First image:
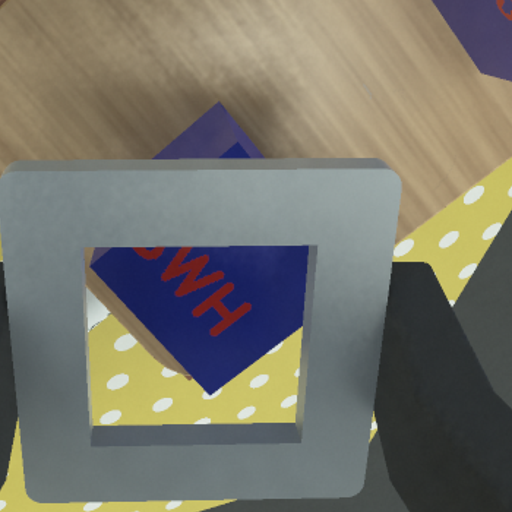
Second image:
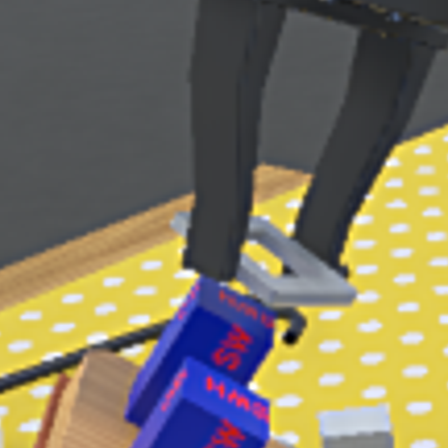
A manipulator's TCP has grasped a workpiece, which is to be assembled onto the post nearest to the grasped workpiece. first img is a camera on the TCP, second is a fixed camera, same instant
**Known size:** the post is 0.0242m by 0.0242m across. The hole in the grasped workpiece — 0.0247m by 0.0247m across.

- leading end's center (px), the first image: (195, 333)
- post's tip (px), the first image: (223, 276)
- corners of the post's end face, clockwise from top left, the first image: (89, 266), (237, 141), (355, 286), (209, 396)
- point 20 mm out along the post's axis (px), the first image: (234, 336)
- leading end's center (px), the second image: (262, 266)
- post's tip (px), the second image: (237, 308)
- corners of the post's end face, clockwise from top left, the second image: (201, 271), (276, 312), (274, 346), (196, 303)
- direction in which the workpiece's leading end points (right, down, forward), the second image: [-0.45, 0.85, 0.27]
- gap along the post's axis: 13 mm
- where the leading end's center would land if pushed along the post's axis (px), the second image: (239, 302)
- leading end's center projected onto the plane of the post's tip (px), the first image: (192, 296)
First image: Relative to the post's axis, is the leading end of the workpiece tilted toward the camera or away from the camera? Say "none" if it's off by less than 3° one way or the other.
toward
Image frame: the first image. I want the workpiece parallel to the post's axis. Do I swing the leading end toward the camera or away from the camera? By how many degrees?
away, 4°
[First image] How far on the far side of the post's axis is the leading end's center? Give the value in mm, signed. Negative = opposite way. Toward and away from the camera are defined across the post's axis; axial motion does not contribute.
2
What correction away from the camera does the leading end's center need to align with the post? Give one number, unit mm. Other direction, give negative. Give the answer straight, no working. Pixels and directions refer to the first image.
-2
